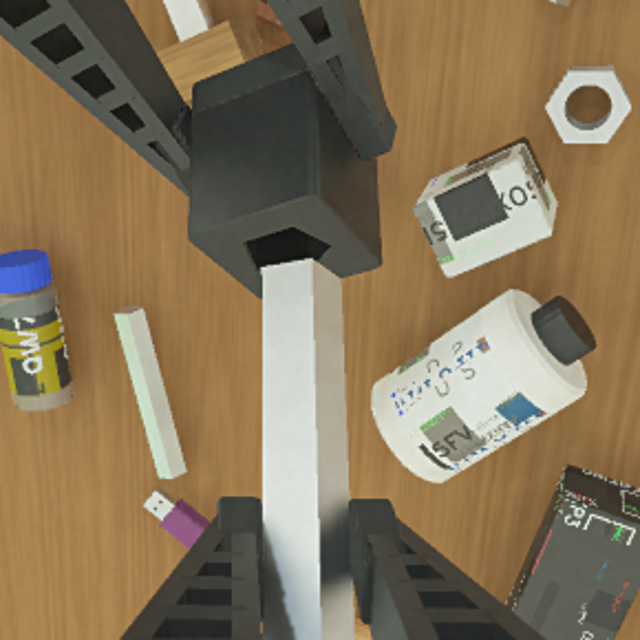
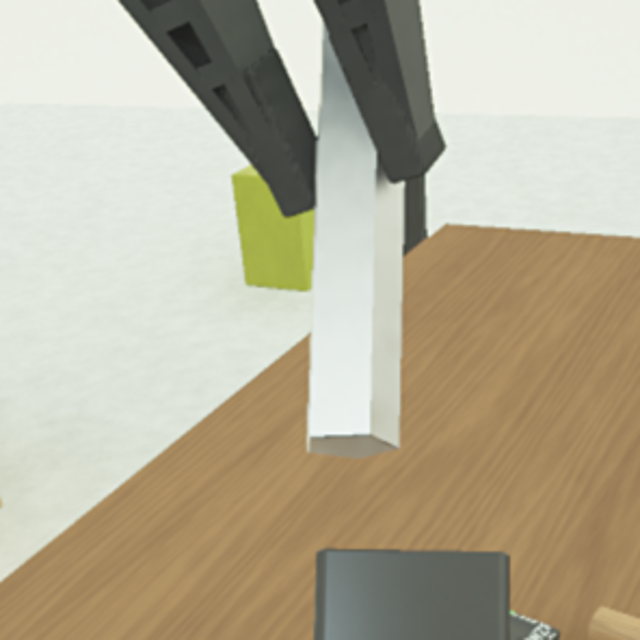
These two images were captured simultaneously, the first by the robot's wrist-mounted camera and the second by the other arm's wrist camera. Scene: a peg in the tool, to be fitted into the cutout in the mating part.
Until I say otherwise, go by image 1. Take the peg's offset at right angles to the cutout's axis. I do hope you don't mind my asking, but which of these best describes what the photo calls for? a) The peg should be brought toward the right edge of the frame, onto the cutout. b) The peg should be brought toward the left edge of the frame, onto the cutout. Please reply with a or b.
b
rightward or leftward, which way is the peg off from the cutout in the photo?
rightward
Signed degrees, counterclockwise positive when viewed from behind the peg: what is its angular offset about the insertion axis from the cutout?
-11
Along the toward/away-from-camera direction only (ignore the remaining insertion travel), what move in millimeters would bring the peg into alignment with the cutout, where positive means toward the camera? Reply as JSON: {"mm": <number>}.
{"mm": -16.1}
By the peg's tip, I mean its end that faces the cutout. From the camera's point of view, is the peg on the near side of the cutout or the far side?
The near side.
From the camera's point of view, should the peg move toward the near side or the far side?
Toward the far side.
